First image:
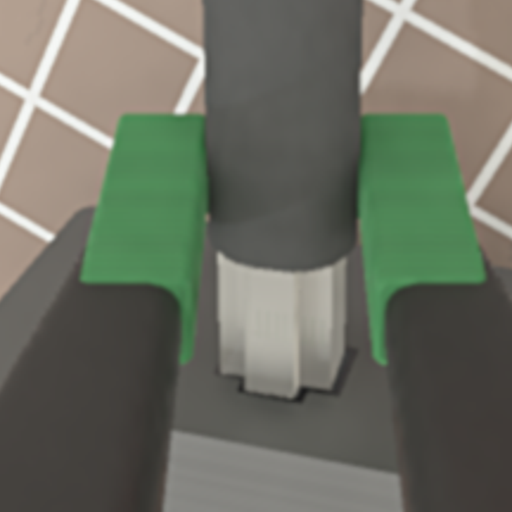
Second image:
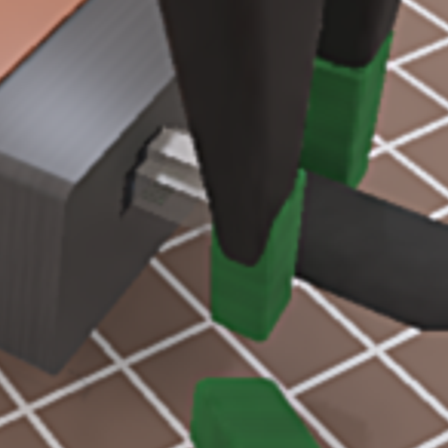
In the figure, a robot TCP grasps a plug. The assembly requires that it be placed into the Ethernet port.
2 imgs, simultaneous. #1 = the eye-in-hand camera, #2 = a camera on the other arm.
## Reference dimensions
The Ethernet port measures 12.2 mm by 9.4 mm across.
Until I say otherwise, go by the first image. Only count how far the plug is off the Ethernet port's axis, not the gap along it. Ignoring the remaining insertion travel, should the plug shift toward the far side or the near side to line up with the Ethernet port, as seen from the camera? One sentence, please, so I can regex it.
It should shift toward the far side.
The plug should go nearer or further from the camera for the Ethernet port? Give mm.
Further, 2 mm.
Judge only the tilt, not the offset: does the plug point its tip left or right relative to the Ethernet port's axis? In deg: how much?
0.0 degrees
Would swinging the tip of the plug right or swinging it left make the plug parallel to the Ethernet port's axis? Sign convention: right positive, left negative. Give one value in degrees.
0.0
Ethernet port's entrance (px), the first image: (287, 361)
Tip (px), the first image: (282, 364)
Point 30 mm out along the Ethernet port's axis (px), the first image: (287, 105)
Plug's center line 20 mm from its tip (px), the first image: (282, 195)
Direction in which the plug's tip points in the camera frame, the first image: [0.00, 0.92, 0.39]
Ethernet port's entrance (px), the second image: (144, 172)
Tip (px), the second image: (152, 164)
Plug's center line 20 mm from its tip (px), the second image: (278, 215)
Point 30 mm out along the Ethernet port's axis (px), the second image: (336, 249)
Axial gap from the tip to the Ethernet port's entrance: 1 mm
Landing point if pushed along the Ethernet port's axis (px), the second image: (145, 162)
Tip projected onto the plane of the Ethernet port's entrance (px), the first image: (282, 372)
